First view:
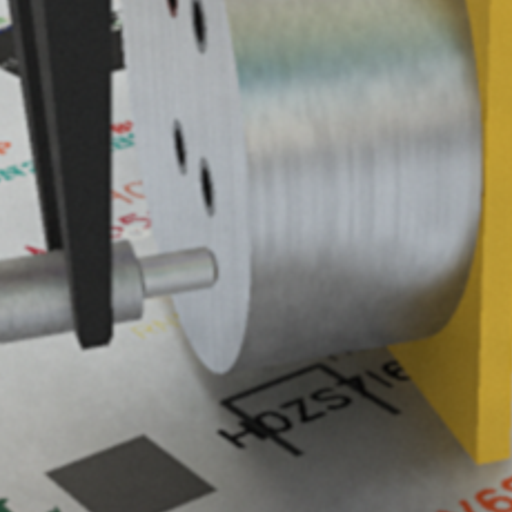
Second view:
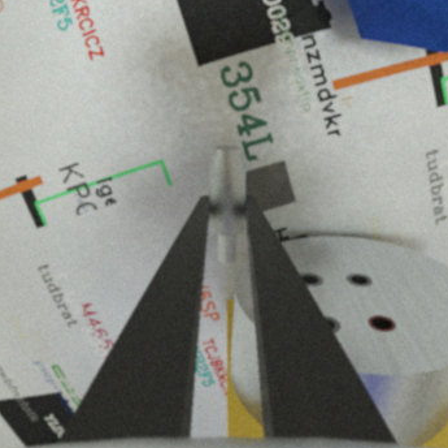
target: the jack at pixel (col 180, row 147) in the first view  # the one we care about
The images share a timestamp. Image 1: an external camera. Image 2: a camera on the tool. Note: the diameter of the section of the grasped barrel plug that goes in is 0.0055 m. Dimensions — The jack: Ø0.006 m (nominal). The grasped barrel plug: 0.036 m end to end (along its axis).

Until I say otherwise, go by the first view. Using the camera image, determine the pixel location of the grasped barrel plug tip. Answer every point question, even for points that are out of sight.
(214, 265)
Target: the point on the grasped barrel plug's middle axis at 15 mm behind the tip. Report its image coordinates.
(102, 284)
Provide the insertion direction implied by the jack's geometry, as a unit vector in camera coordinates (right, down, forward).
[0.95, -0.15, 0.27]
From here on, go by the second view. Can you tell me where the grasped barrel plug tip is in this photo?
(227, 261)
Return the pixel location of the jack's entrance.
(359, 279)
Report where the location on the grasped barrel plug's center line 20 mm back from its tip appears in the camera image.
(227, 200)
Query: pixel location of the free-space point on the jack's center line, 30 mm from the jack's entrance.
(374, 192)
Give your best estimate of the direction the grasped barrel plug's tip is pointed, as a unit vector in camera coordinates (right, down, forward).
[0.00, 0.94, 0.34]
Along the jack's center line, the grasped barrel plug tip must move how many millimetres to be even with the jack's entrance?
5.9 mm
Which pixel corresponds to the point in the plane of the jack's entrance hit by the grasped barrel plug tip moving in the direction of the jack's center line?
(226, 278)
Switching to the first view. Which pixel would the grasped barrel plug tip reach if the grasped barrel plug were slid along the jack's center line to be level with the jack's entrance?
(257, 259)
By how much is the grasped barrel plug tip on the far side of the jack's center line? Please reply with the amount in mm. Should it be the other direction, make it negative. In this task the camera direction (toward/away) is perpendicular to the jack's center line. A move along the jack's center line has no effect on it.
-39.9
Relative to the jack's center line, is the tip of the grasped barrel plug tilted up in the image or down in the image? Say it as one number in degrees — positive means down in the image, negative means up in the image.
-1
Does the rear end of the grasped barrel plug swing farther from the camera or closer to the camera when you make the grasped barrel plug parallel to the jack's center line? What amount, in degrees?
2 degrees farther
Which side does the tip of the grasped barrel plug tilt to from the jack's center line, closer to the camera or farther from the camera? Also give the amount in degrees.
2 degrees farther
